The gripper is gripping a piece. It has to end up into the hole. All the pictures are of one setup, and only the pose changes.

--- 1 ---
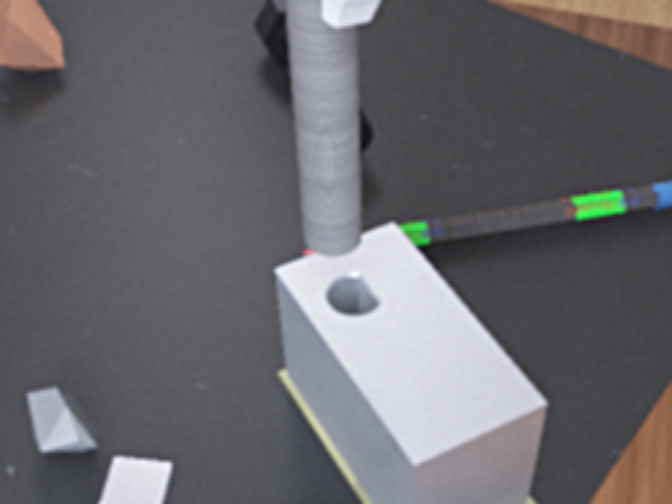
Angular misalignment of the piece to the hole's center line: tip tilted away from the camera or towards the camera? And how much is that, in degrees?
0°
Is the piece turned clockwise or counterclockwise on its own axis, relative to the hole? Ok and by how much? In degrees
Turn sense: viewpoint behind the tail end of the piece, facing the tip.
counterclockwise, 8°
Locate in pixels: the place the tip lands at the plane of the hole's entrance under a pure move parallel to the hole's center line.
[336, 302]

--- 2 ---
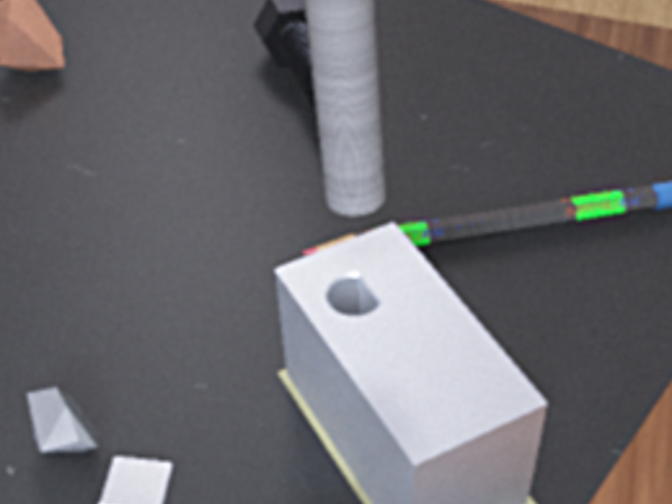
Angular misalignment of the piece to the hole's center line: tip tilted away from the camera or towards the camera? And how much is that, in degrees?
towards, 6°
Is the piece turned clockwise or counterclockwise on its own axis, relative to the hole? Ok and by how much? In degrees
counterclockwise, 22°
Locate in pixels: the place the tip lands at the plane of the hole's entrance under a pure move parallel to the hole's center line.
[358, 280]

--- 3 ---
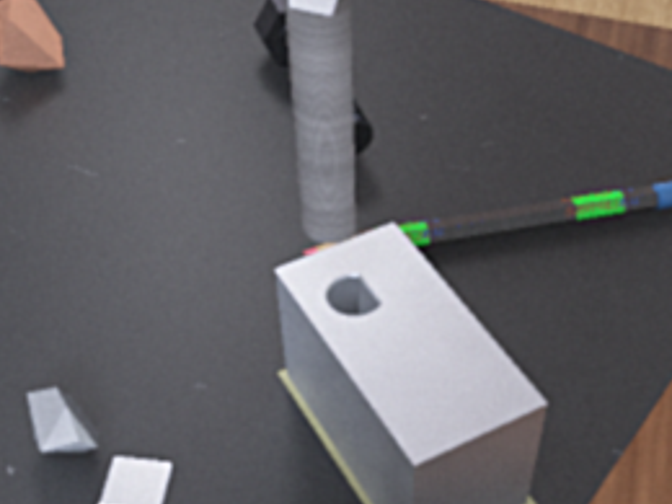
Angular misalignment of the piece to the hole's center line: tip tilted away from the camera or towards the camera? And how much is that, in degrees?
0°
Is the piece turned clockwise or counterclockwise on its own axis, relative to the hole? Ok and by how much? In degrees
clockwise, 12°
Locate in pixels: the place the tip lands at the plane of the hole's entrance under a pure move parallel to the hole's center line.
[335, 300]

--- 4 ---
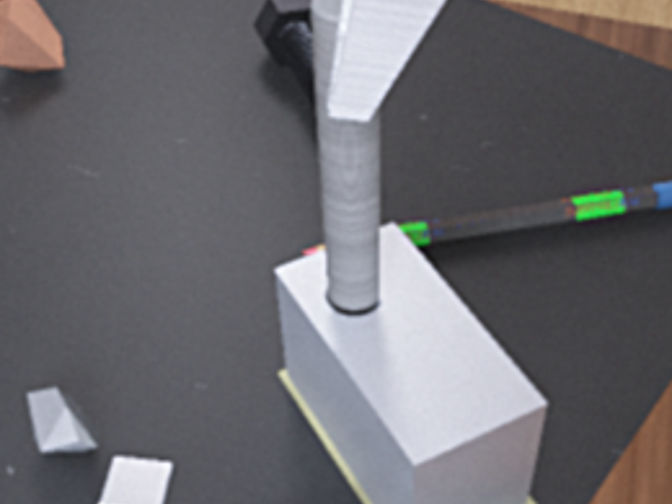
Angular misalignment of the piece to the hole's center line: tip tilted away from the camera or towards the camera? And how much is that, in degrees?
0°
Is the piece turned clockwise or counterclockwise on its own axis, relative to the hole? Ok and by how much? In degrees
0°
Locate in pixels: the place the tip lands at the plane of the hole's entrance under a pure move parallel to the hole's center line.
[354, 294]

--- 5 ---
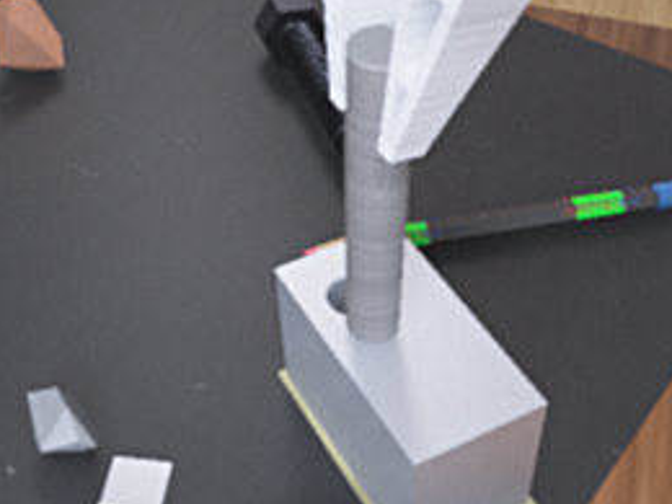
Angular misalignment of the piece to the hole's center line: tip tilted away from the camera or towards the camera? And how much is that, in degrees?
away, 3°
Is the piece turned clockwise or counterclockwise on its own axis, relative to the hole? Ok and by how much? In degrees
0°
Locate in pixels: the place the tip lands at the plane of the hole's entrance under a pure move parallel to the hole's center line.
[373, 324]

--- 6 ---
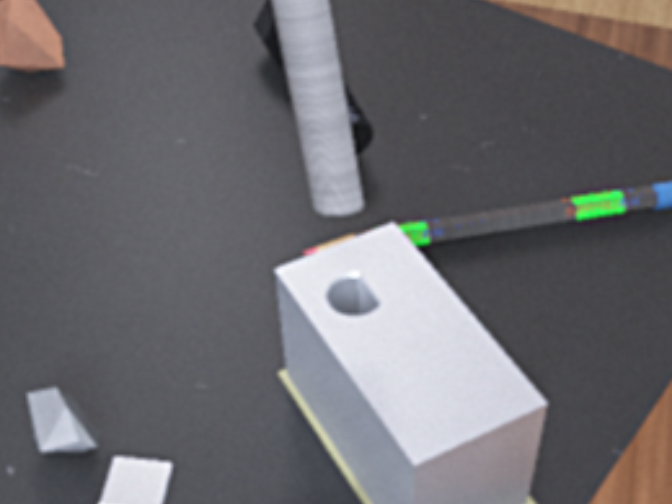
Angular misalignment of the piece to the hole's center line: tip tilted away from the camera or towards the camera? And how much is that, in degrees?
towards, 16°
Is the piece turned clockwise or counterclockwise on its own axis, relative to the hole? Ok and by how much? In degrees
clockwise, 16°
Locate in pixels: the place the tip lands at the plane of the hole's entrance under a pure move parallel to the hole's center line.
[346, 283]

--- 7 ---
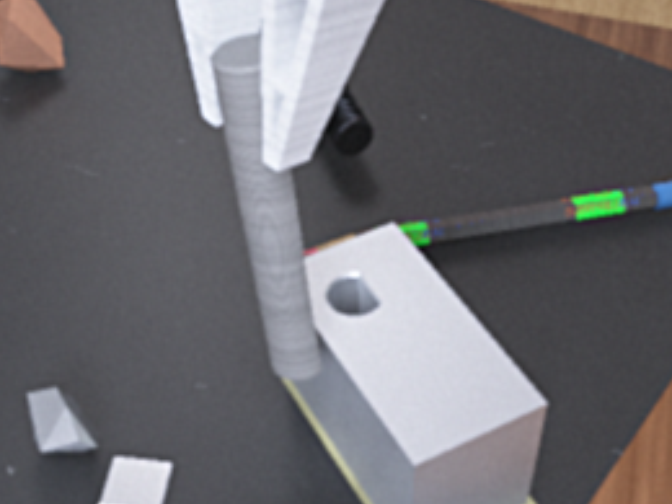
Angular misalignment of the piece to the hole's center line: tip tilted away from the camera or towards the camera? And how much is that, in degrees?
towards, 6°
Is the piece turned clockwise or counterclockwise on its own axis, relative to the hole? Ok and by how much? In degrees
clockwise, 13°
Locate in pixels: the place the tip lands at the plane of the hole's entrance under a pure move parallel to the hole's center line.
[300, 364]

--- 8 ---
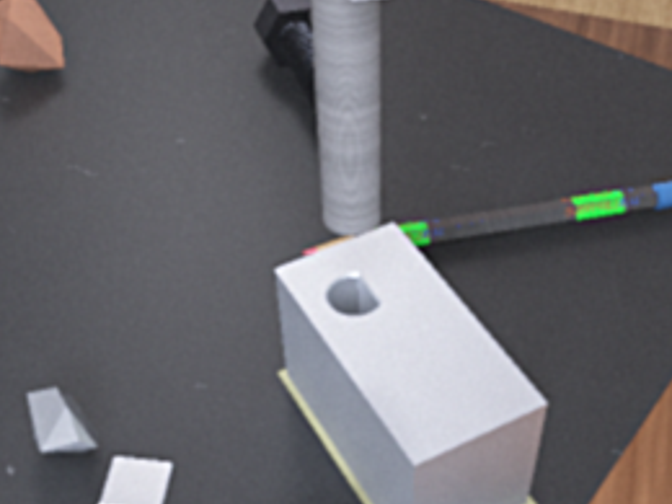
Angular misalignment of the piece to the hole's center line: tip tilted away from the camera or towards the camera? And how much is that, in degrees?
0°
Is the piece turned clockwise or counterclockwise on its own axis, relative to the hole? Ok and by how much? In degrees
0°
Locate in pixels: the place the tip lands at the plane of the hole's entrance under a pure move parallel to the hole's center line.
[354, 294]
